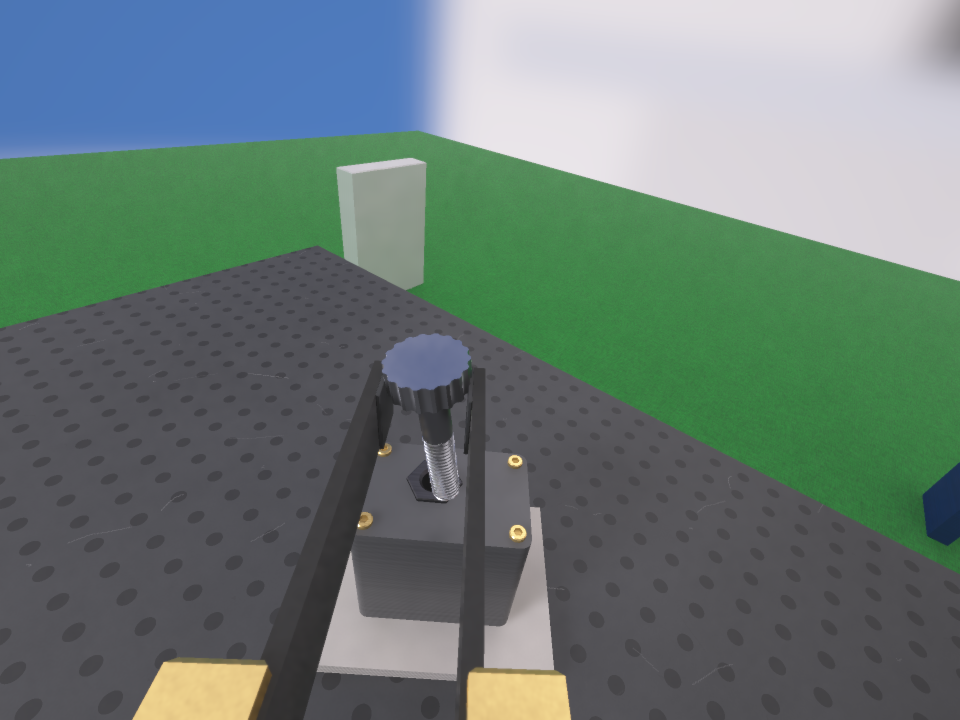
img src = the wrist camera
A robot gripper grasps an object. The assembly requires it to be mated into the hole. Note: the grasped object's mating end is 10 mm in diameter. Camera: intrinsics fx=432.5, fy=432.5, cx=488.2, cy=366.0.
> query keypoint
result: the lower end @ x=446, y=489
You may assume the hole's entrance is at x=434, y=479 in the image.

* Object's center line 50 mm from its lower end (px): x=430, y=388
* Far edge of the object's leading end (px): x=446, y=478
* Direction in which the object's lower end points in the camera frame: [0.02, 0.76, 0.65]
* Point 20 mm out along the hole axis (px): x=436, y=445
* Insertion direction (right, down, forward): [-0.11, 0.80, 0.59]
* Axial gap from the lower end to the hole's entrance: 15 mm
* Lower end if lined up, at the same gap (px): x=436, y=454
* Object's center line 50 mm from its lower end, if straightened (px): x=455, y=381
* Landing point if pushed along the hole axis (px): x=444, y=514
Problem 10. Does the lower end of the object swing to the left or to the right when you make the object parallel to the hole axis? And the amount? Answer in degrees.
Left, 8.0°
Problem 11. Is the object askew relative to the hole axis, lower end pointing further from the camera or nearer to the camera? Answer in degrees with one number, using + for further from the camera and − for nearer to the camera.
+3.6
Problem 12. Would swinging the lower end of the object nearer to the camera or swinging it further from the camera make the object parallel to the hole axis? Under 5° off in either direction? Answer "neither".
neither
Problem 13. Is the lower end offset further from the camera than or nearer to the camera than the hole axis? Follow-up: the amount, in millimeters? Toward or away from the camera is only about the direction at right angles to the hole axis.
Nearer, 16 mm
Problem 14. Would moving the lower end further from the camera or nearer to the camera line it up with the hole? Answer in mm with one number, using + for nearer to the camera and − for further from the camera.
-16
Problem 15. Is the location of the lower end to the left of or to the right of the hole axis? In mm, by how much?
Right, 5 mm
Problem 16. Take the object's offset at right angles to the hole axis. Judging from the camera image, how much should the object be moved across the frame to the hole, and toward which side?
5 mm toward the left
